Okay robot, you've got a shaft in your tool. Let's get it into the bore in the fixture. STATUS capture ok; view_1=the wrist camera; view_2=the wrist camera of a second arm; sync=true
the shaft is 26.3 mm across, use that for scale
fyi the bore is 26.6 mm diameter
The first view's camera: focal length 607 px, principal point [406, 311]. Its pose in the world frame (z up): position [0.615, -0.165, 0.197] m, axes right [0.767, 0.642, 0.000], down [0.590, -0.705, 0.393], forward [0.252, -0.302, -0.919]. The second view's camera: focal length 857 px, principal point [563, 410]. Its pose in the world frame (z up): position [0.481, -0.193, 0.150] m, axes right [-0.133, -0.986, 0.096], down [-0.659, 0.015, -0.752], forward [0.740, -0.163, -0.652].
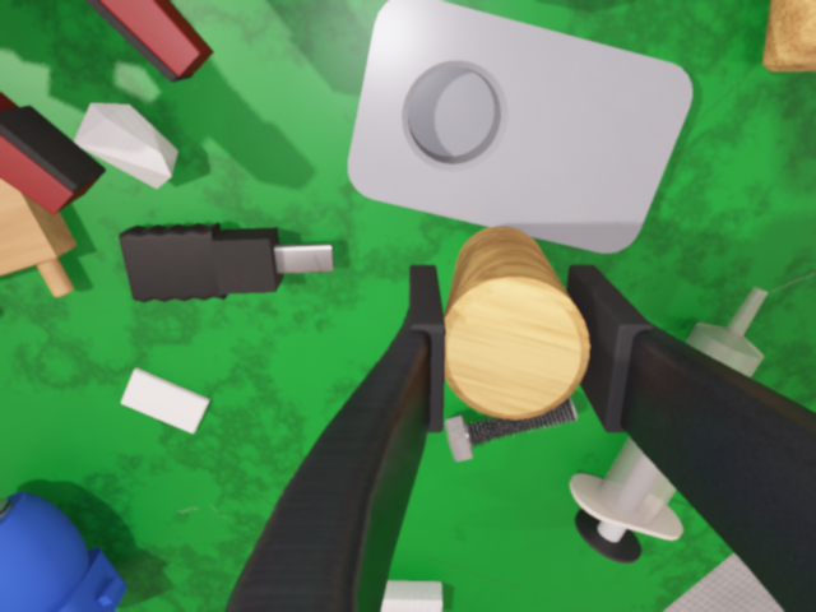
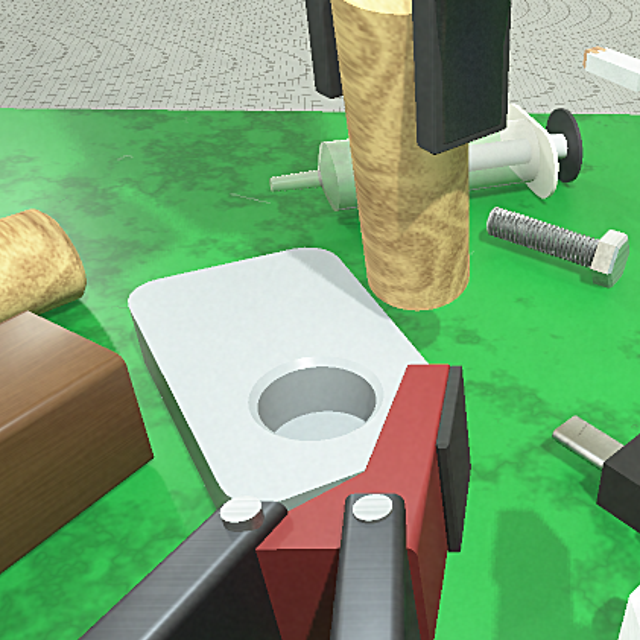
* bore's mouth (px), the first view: [454, 117]
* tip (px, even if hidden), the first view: [500, 269]
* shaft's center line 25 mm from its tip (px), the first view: [502, 286]
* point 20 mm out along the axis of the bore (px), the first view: [460, 125]
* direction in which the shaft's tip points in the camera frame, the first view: [0.12, -0.25, 0.96]
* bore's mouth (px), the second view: [317, 396]
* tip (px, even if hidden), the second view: [419, 279]
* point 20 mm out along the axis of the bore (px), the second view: [308, 325]
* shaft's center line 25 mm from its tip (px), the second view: [413, 202]
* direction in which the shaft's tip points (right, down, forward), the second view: [-0.08, 0.61, 0.79]
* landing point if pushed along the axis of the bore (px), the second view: [419, 302]
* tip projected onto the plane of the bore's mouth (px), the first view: [496, 261]
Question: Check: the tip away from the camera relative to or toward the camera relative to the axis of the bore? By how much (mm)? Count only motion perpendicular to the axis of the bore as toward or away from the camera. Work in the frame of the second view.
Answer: 37 mm away
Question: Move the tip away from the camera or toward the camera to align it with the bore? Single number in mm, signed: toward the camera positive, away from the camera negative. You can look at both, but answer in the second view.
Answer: 37
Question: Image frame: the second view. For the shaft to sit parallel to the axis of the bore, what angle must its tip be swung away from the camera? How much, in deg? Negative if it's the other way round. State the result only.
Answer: -11
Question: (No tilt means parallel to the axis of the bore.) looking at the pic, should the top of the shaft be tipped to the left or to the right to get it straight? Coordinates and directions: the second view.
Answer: right
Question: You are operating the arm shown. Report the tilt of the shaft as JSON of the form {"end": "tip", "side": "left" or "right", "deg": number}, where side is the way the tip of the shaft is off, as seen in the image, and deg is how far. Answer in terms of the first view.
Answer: {"end": "tip", "side": "right", "deg": 7}
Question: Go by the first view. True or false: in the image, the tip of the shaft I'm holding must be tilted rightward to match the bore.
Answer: False
